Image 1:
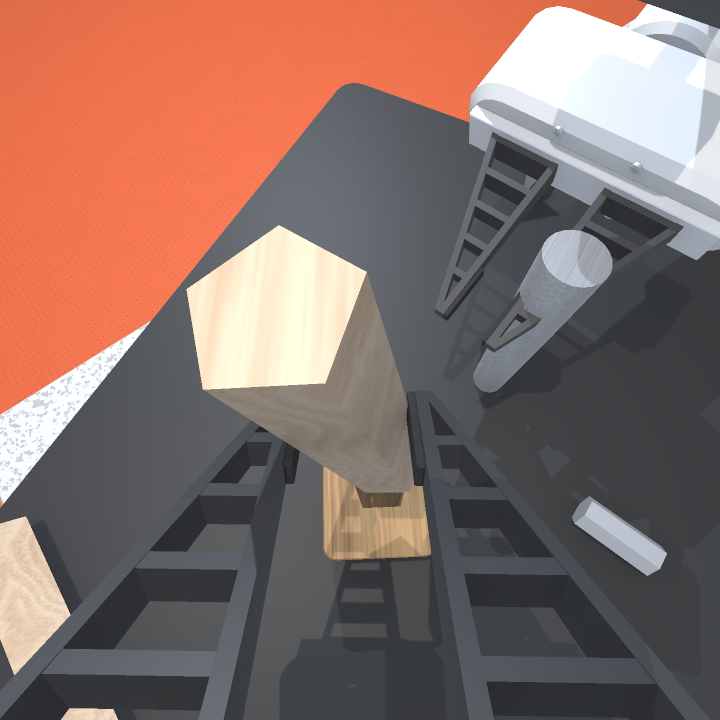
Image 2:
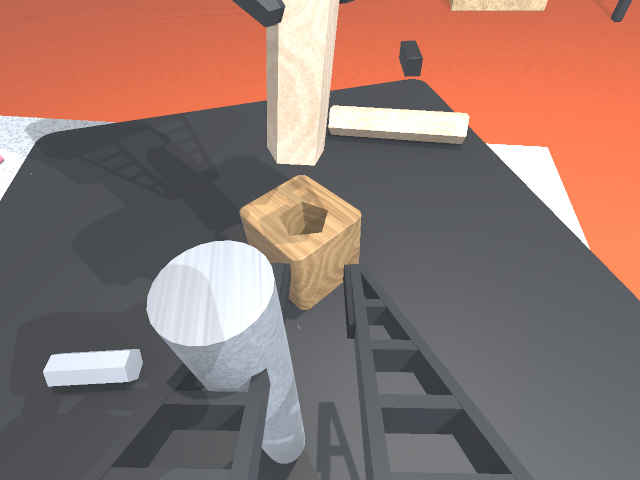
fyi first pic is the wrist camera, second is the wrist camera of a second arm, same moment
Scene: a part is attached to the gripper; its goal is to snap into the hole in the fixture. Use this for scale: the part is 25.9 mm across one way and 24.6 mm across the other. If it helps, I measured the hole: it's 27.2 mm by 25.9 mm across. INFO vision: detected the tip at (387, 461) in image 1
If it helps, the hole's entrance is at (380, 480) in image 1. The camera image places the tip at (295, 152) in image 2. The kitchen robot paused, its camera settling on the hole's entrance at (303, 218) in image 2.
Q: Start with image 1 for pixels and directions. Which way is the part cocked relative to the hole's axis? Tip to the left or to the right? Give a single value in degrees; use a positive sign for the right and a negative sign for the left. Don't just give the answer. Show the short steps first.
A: Tip at (387, 461)
50 mm back along its center line: (362, 428)
If it were straight, that would be at (398, 425)
The difference has a component of 35.8 px to the left
At about 3.75 px/mm, that's 35.8 / 3.75 = 9.5 mm
Its rear end leans asin(9.5 / 50) = 11° that way, so its tip points to the right
Final answer: 11

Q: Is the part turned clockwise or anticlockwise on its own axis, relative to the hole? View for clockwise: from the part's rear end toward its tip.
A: Clockwise

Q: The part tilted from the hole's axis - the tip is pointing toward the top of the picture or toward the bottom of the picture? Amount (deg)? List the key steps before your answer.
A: Tip at (387, 461)
50 mm back along its center line: (362, 428)
If it were straight, that would be at (398, 425)
The difference has a component of 2.4 px toward the bottom of the picture
At about 3.66 px/mm, that's 2.4 / 3.66 = 0.7 mm
Its rear end leans asin(0.7 / 50) = 1° that way, so its tip points toward the top of the picture
Final answer: Up, 1 degree

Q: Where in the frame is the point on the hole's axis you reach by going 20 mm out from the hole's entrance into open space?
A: (382, 473)

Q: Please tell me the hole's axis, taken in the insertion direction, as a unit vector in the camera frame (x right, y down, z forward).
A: [0.00, 0.40, 0.92]

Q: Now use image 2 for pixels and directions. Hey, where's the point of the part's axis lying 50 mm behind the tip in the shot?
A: (302, 23)

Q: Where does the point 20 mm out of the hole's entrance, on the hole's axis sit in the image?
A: (300, 189)

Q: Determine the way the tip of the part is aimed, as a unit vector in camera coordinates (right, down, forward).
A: [-0.09, 0.76, 0.64]

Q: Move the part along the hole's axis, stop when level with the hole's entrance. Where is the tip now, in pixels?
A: (303, 220)

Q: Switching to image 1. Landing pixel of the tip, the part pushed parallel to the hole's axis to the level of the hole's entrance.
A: (381, 479)

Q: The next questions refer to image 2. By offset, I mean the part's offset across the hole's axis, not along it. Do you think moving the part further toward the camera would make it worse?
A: Yes

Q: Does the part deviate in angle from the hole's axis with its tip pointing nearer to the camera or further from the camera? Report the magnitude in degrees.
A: Nearer, 7 degrees

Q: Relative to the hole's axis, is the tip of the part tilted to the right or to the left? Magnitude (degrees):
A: Left, 9 degrees
